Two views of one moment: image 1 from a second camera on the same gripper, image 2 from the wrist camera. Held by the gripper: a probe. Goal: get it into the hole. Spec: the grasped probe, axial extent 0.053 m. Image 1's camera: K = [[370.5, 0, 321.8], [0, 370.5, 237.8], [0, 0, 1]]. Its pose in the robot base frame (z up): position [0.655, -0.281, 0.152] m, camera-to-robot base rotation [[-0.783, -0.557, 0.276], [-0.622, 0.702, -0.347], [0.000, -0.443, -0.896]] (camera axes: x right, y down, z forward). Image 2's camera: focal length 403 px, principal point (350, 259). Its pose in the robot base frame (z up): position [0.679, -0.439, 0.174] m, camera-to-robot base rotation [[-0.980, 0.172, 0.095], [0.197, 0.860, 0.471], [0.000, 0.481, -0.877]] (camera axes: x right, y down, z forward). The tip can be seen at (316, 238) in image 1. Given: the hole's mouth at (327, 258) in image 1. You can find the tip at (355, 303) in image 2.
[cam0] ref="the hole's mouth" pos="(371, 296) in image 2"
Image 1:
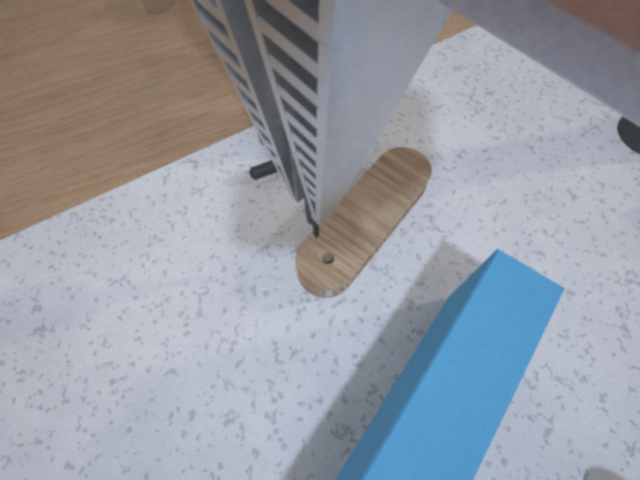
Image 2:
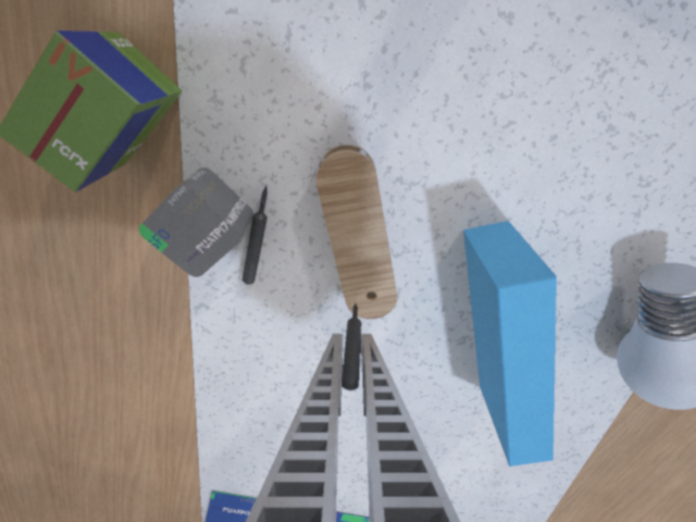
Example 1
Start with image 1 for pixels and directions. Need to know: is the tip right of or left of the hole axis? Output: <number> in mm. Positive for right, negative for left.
-4.6
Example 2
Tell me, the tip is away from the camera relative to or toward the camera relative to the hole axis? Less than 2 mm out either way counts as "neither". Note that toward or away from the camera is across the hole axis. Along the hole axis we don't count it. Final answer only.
away
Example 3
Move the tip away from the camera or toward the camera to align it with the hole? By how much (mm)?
toward, 6.1 mm
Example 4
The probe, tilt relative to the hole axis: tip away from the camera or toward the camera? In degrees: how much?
toward, 3 deg
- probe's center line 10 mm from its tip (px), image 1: (315, 225)
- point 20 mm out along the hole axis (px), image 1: (328, 236)
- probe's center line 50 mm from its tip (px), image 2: (350, 381)
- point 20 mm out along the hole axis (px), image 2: (373, 322)
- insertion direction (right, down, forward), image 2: [0.00, -0.48, 0.88]
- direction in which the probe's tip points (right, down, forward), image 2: [0.05, -0.47, 0.88]
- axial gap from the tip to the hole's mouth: 6.1 mm
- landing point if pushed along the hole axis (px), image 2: (355, 295)
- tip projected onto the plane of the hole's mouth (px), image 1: (316, 244)
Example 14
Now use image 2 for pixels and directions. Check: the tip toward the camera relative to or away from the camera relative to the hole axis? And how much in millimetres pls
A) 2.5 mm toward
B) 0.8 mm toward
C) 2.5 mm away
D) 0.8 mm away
B
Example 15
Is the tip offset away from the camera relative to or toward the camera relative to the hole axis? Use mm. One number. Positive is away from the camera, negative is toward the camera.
-0.8
